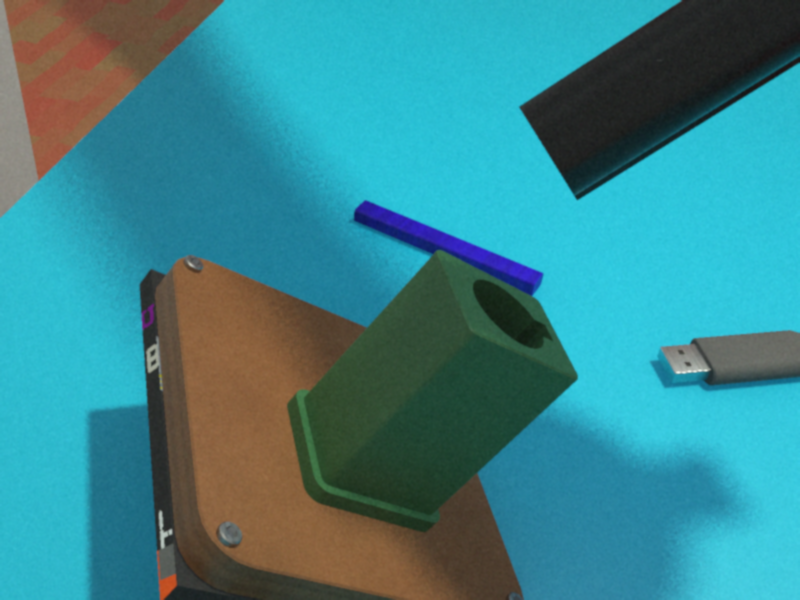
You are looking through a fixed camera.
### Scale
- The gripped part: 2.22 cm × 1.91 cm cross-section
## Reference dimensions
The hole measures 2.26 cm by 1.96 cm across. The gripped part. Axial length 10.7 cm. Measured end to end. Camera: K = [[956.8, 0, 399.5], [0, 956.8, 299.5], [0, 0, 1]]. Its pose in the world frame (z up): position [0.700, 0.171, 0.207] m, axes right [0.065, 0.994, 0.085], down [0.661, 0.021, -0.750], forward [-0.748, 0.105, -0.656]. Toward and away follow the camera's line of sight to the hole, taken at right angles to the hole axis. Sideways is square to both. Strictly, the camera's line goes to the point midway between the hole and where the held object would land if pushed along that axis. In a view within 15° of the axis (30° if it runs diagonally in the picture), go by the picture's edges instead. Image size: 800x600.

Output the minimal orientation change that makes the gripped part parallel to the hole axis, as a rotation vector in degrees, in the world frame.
[19, 3, 0]
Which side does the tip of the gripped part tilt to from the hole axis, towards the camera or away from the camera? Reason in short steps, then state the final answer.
If it were straight, the gripped part would be seen about 78° from end-on
It's seen about 90° from end-on
Its rear end leans 90 - 78 = 12° away from the camera, so its tip points towards the camera
Answer: Towards
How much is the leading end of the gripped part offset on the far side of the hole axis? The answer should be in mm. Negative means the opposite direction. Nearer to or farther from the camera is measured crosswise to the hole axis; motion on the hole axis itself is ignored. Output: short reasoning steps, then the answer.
Tip at (546, 151), hole at (508, 313)
Gap along the axis ≈ 33.2 mm
Pushed straight in, it lands at (432, 276)
Its miss has a component of 25.4 px towards the camera
Scale that way ≈ 1.79 px/mm
Offset = 25.4 / 1.79 = 14.2 mm
Answer: -14.2
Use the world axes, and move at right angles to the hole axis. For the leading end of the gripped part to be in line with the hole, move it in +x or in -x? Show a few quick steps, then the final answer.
Move right ≈ 16.4 mm, along [0.54, 0.73, -0.42]
Move away from the camera ≈ 14.2 mm, along [-0.84, 0.41, -0.37]
x: 16.4 × 0.54 + 14.2 × -0.84 = -3.1 mm
Answer: -x
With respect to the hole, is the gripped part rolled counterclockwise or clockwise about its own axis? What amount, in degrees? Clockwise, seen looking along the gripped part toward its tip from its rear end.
Counterclockwise, 2°
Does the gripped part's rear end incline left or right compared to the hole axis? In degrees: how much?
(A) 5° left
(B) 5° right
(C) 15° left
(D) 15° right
D
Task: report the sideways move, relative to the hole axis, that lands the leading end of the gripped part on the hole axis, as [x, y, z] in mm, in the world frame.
[-3.0, 17.7, -12.1]
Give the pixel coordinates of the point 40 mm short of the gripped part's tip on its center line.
(745, 24)
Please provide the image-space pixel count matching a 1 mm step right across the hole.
4.8
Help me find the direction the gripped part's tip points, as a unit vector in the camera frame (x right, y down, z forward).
[-0.83, 0.52, 0.21]
